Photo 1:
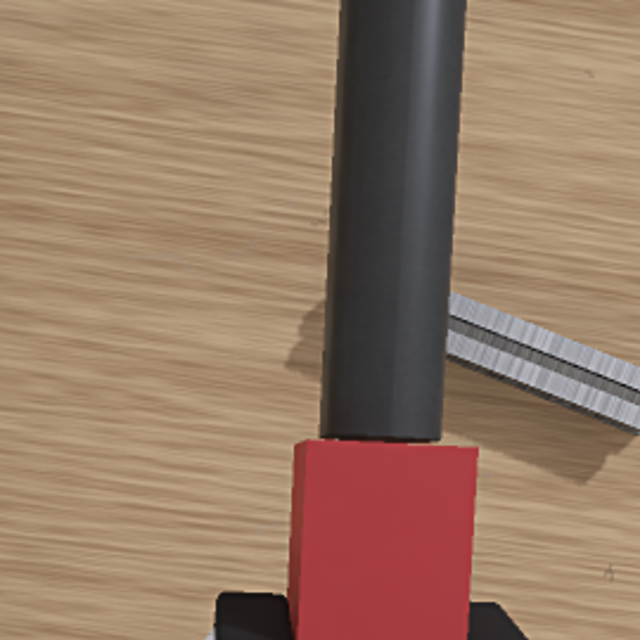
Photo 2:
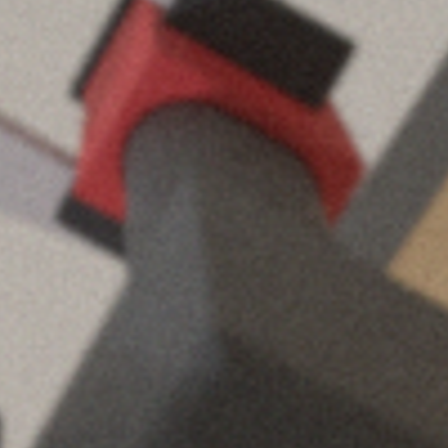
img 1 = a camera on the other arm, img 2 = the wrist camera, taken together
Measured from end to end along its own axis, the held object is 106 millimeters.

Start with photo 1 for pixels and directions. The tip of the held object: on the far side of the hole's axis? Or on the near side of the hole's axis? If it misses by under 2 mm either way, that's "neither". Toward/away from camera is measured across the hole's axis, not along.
neither
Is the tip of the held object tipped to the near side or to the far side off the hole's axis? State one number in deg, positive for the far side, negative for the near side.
0
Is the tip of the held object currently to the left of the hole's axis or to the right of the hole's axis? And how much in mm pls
0.0 mm
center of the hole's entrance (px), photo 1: (377, 446)
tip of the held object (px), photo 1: (377, 439)
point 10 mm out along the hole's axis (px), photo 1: (382, 341)
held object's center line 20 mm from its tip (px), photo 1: (389, 227)
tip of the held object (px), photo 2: (220, 182)
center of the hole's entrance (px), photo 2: (221, 181)
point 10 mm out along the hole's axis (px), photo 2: (226, 206)
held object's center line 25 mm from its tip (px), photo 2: (234, 250)
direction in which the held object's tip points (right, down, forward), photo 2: [0.00, -0.31, 0.95]
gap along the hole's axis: 0.6 mm
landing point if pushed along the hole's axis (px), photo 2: (220, 181)
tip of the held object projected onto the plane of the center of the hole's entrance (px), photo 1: (377, 446)
